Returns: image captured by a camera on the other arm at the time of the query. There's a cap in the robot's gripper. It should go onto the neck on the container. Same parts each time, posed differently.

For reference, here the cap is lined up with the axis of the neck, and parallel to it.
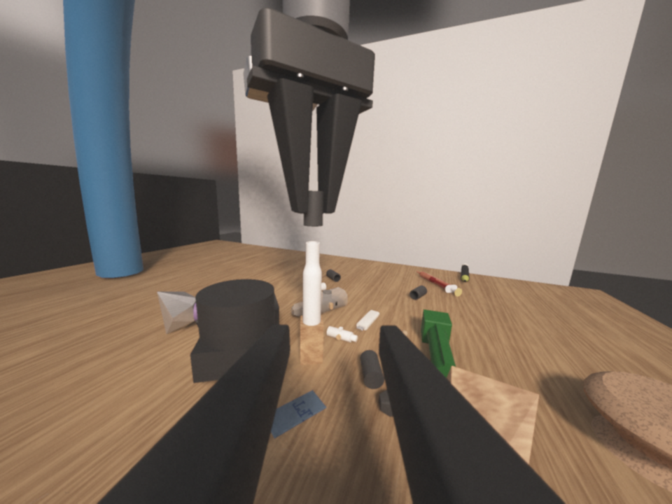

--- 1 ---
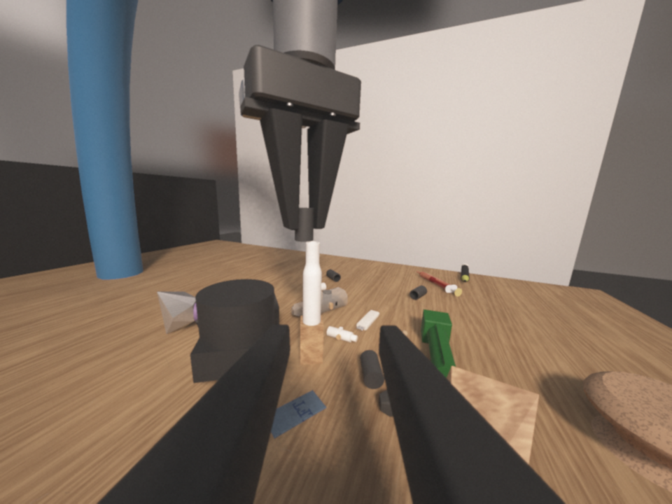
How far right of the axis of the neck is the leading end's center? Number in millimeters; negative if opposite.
-7.4
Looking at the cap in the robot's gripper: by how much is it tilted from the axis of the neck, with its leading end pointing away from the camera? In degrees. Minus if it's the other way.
0

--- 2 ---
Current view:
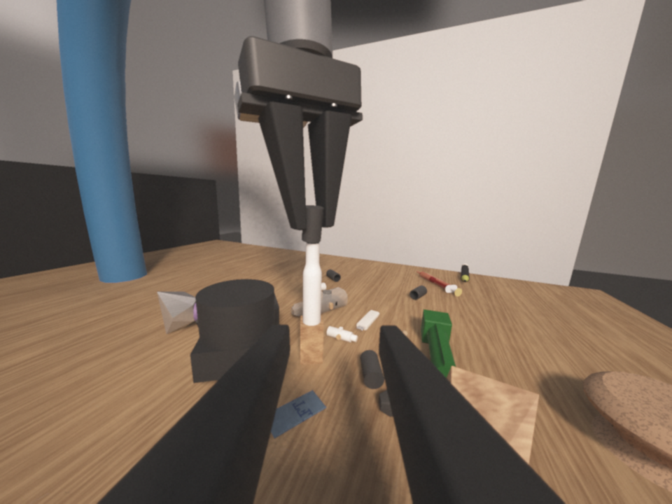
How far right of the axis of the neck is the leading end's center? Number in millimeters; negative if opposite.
-1.4
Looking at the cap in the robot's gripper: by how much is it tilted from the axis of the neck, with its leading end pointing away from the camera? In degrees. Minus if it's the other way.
8

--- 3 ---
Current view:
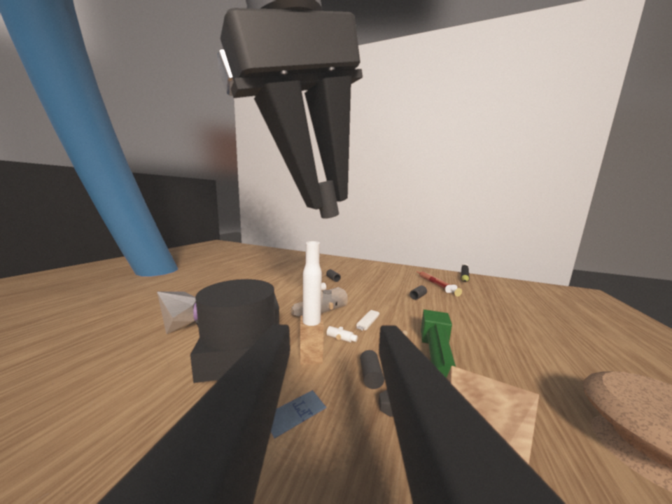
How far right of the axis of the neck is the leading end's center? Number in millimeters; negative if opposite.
14.1
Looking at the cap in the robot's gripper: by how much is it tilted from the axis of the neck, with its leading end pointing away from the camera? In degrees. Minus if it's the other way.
11

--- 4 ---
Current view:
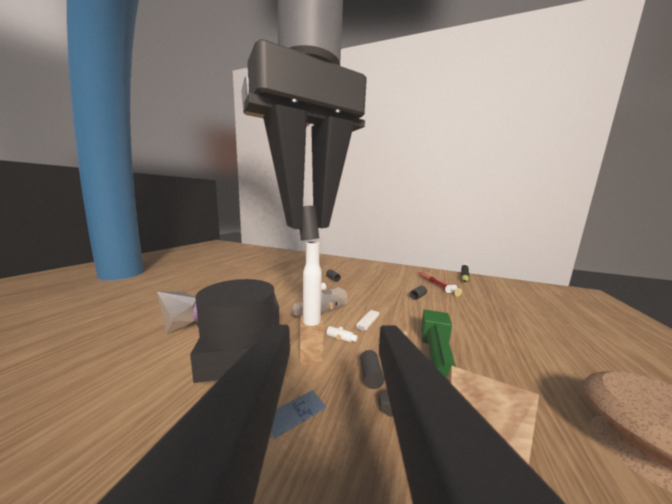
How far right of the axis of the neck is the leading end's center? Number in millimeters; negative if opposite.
-2.2
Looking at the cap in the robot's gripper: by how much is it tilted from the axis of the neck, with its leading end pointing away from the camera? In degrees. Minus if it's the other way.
-9

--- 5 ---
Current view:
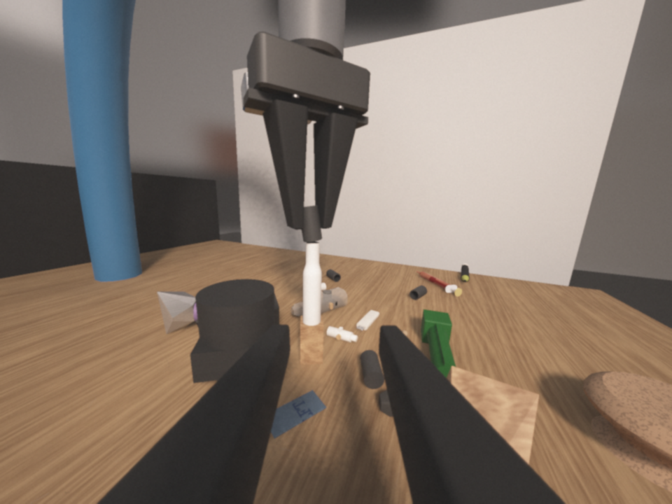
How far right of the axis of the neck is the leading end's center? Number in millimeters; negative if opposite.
0.0
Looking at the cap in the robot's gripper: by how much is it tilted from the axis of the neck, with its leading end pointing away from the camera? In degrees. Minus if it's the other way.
0

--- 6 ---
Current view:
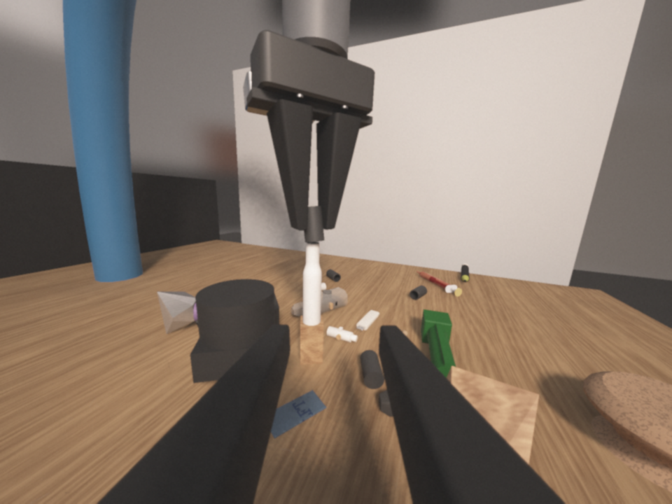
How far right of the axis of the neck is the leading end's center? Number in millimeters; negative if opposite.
1.6
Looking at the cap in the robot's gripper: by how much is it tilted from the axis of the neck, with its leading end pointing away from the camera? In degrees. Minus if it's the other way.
-8

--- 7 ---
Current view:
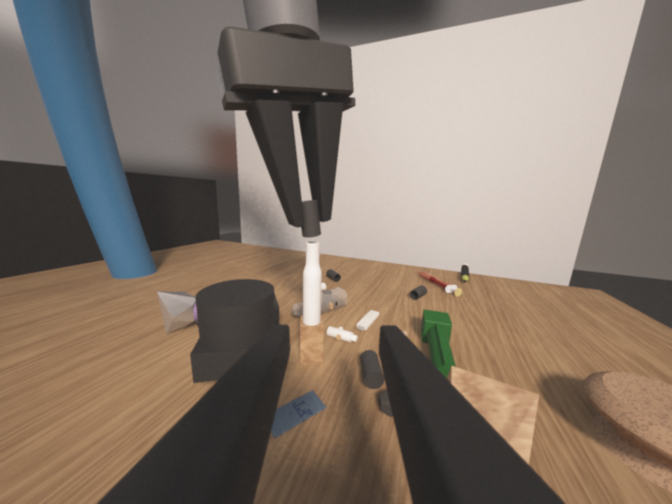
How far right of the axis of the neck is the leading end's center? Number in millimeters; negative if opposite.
-1.0
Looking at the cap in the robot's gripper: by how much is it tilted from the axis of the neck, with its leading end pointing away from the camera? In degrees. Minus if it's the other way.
6
